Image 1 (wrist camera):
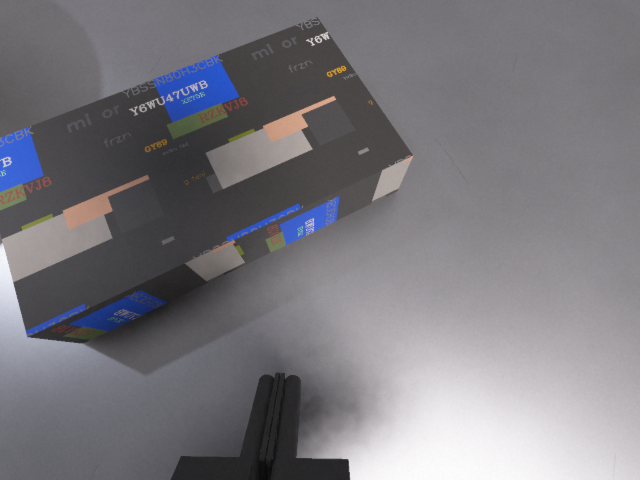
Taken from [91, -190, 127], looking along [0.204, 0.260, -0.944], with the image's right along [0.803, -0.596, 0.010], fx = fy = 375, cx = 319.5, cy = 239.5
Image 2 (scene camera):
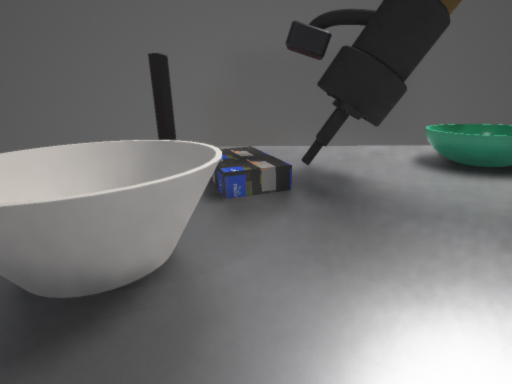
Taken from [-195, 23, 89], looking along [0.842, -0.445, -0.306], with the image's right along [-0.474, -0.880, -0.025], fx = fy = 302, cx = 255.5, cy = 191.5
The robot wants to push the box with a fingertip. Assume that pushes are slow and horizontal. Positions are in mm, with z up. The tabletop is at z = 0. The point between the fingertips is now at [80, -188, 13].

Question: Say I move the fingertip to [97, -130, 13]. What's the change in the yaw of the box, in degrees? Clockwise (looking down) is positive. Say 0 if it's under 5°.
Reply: 0

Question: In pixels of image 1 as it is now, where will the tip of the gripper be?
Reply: [222, 207]

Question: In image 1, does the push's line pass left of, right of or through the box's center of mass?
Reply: Through it

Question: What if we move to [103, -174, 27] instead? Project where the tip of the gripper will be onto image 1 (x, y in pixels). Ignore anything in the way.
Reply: [315, 291]

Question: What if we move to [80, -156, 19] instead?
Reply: [216, 294]

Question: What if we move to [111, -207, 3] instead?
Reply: [400, 377]

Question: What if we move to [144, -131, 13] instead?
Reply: [339, 137]
